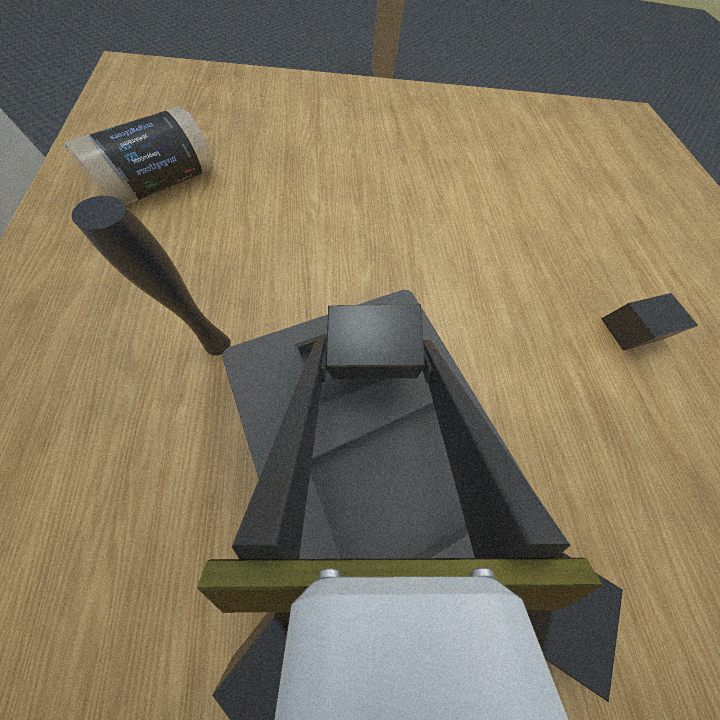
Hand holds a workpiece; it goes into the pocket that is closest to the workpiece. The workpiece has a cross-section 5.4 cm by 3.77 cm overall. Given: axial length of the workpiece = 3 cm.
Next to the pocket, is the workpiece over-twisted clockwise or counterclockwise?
clockwise

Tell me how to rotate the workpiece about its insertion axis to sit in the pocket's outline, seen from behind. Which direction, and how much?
Counterclockwise, 24.8 degrees

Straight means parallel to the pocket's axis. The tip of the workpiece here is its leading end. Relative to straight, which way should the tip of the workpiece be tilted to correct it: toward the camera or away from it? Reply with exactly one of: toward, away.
toward

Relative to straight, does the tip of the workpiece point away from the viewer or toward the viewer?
away

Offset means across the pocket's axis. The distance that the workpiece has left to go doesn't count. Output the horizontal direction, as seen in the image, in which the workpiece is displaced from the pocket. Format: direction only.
right

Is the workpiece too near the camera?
No

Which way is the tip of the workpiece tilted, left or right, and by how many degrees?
Right, 6.5 degrees
